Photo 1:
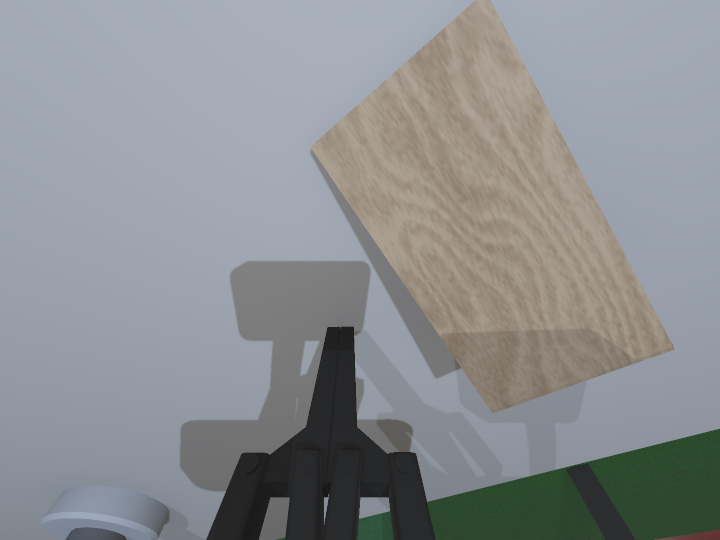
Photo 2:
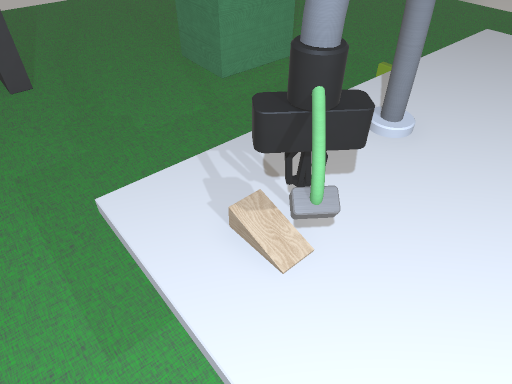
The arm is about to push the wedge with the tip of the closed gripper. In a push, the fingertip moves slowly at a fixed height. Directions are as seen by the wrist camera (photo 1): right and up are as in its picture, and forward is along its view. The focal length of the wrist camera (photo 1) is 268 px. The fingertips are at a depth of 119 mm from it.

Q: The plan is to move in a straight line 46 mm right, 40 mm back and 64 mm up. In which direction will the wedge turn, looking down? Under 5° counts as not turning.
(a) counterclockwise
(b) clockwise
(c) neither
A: b

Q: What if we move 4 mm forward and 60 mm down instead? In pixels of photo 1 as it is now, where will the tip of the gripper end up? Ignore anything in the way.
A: [341, 464]
